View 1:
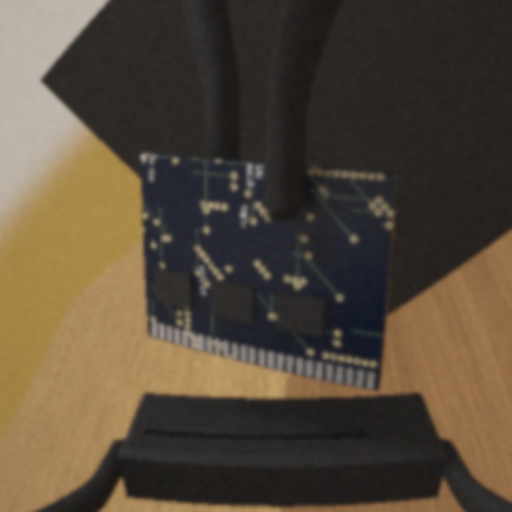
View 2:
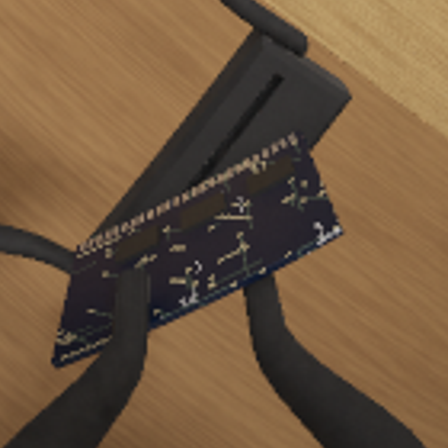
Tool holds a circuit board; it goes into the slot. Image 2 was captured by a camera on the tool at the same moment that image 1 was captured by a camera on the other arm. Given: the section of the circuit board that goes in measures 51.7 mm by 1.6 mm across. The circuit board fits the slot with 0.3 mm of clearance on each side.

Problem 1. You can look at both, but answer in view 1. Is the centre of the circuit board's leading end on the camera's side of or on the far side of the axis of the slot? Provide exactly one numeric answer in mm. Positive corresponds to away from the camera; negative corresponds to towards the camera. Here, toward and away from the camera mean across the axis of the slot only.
-5.9
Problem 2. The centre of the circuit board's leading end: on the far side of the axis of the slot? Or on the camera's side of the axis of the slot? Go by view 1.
camera's side
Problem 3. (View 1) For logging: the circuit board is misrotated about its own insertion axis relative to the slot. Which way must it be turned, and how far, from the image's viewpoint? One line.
counterclockwise 24 degrees
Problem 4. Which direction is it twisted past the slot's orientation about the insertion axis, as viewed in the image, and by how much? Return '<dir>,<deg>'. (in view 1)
clockwise,24
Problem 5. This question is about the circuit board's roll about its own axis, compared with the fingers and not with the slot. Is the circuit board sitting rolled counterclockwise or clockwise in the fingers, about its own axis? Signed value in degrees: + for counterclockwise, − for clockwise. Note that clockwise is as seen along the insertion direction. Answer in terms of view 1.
28
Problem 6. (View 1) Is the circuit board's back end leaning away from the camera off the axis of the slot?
yes
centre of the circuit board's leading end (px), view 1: [253, 363]
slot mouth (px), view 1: [256, 435]
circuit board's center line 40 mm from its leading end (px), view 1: [254, 166]
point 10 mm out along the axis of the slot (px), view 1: [255, 402]
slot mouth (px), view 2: [211, 164]
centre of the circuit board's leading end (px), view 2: [187, 194]
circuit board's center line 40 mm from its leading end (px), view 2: [193, 306]
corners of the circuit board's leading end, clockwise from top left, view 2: [79, 243], [296, 130], [300, 136], [83, 249]
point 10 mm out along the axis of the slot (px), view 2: [211, 181]
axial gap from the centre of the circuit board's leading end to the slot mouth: 24.5 mm
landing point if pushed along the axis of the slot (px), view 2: [189, 151]
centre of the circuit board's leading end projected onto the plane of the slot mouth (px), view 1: [256, 452]
